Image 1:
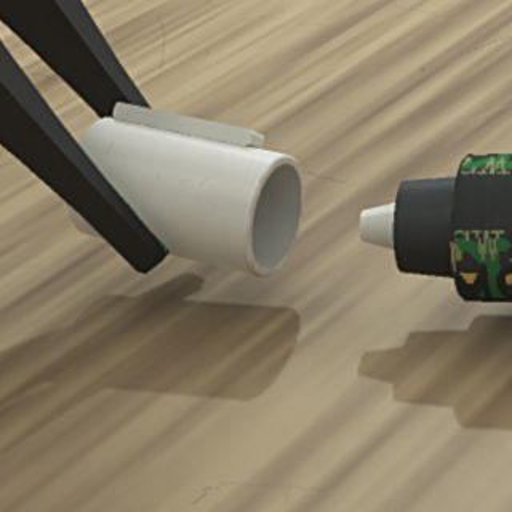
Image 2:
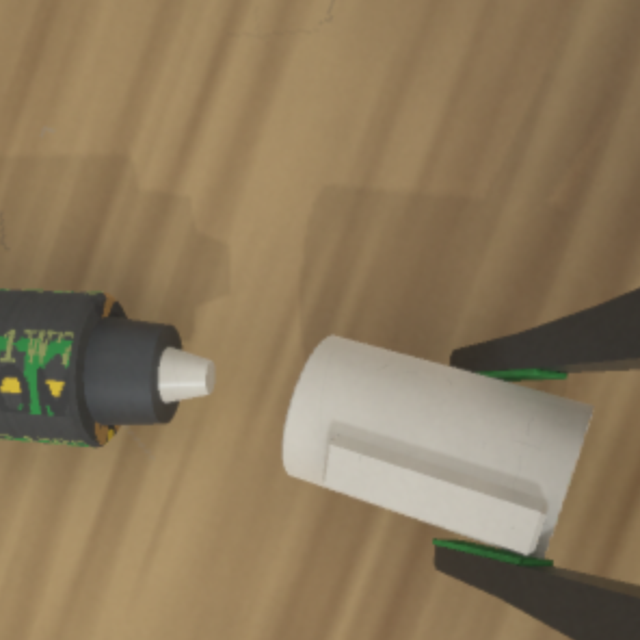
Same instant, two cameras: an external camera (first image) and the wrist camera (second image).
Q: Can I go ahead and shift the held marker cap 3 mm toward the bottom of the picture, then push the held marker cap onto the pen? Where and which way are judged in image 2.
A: No. That move goes the wrong way. Tilt the held marker cap's back end 12° toward the top of the picture and 7° further from the camera, pivoting on its leading end. Move the held marker cap 3 mm toward the top of the picture. Then slide it straight on.
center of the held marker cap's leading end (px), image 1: [277, 216]
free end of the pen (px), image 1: [363, 226]
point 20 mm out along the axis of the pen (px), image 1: [225, 224]
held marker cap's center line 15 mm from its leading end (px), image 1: [185, 196]
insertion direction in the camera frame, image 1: [0.96, 0.04, -0.29]
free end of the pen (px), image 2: [210, 377]
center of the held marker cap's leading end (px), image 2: [312, 405]
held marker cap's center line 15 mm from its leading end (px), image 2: [434, 443]
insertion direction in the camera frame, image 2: [-0.95, -0.08, 0.31]
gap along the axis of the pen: 13 mm
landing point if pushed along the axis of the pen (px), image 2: [208, 398]
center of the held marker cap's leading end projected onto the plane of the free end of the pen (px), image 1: [367, 218]

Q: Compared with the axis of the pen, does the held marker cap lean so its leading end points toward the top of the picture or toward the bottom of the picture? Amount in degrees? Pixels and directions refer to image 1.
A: down, 11°

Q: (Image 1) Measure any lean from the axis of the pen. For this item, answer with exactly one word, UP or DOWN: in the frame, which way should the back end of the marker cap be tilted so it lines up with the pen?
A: DOWN

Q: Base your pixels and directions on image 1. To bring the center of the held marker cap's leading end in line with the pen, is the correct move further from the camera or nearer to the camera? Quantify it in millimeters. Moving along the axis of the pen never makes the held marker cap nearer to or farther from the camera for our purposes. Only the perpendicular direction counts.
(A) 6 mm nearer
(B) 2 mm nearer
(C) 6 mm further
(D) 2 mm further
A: B

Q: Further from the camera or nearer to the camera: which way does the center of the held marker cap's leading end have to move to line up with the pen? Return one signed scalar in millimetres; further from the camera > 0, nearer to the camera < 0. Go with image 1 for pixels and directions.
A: -2
